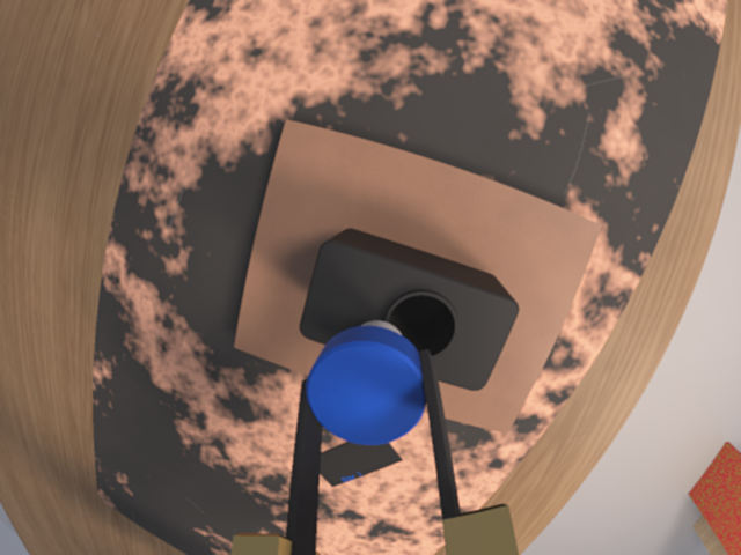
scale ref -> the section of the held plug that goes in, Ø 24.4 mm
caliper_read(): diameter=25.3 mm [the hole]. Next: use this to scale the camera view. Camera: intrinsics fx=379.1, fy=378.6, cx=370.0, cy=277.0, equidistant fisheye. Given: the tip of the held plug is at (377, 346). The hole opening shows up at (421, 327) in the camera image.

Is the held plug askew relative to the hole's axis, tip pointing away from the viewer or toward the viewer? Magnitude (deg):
away, 2°
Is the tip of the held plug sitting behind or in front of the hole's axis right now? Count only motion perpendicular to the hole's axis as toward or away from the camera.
behind
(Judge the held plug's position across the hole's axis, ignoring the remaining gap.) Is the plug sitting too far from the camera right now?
Yes
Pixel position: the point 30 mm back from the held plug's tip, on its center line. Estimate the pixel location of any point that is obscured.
(368, 383)
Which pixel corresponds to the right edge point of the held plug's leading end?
(404, 349)
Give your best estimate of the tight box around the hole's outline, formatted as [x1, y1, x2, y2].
[387, 295, 455, 358]
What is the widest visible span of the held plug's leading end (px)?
53 px
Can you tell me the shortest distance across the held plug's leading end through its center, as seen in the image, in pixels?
49 px
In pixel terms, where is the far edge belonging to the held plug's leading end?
(375, 369)
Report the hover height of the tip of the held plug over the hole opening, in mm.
4 mm
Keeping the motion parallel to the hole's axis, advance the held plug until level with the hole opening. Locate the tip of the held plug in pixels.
(378, 342)
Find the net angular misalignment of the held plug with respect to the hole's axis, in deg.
2°
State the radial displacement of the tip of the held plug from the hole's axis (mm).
17 mm
